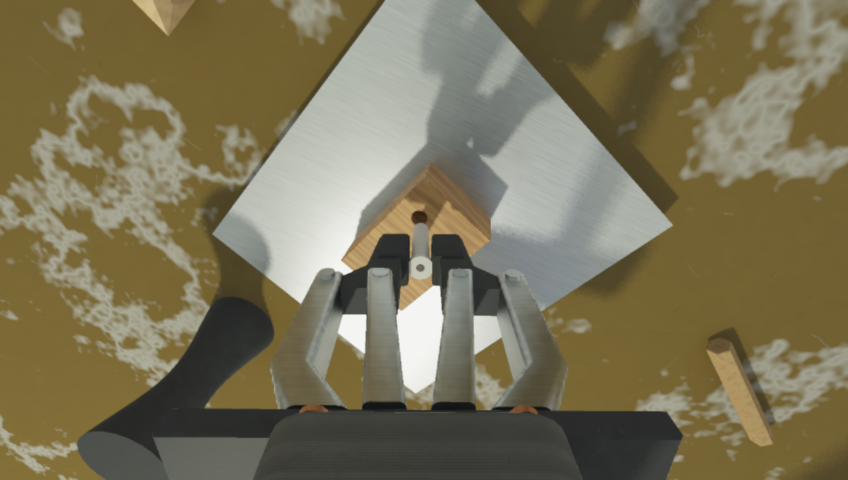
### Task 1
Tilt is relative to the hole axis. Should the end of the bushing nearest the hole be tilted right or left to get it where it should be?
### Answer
right

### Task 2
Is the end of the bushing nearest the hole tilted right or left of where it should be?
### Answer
left

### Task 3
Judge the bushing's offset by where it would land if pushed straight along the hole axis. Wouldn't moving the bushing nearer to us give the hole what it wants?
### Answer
Yes

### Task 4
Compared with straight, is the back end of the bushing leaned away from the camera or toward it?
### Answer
Toward the camera

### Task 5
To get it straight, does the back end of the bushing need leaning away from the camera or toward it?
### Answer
Away from the camera

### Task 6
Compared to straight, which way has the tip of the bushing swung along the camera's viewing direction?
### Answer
Away from the camera

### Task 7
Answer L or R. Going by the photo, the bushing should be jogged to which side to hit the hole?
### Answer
L

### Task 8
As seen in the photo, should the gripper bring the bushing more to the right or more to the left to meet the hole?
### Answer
It should bring it more to the left.

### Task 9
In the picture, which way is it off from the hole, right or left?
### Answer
right
